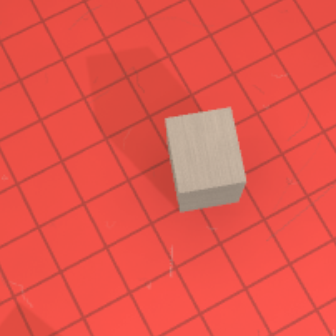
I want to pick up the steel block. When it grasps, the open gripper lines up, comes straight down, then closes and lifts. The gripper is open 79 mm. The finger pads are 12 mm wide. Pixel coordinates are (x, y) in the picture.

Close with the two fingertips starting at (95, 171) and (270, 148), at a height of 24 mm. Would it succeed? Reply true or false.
true
